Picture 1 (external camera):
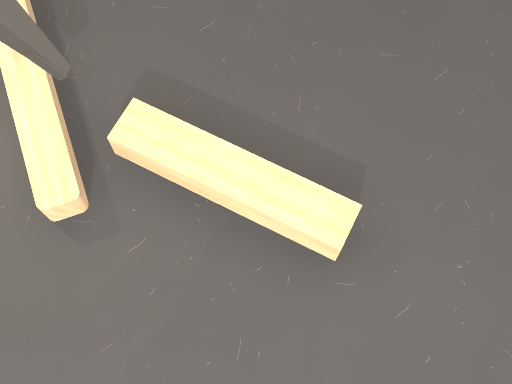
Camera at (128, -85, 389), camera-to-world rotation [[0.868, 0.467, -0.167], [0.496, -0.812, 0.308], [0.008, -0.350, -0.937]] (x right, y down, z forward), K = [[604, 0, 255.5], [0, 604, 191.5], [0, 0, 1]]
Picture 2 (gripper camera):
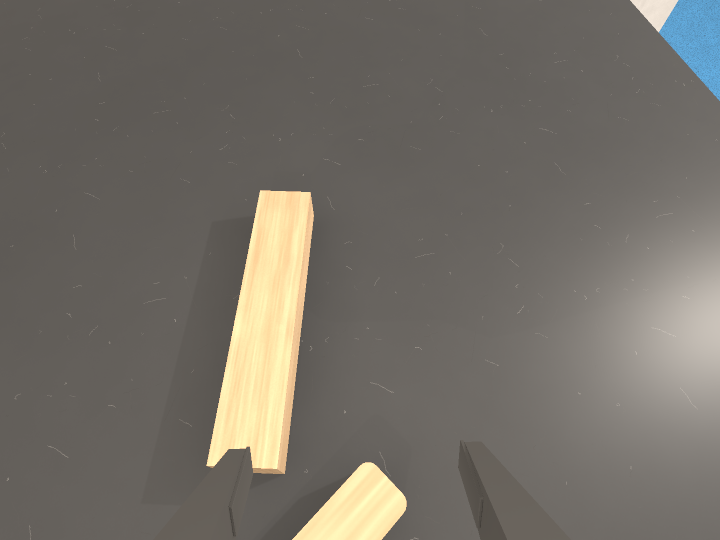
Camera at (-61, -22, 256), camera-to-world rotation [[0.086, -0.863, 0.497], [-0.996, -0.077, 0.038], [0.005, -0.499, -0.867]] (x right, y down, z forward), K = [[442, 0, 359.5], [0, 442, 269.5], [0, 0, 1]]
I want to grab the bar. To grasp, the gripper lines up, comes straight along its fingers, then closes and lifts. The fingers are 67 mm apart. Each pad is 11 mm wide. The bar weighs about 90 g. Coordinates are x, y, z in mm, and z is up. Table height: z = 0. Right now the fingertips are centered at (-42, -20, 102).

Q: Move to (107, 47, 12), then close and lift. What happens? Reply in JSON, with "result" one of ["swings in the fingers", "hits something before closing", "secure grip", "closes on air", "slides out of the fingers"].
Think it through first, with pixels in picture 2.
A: Open fingertips: (227, 229) and (326, 227)
Their height above the table: 12 mm
Way in: clear.
The fingers overlap it by 29 mm from their tips.
Width at the pads: 33 mm
Once gripped, the pads press on it head-on.
Weight: about 90 g
Center of mass: (271, 315)
The pads can hold that.
Answer: {"result": "secure grip"}
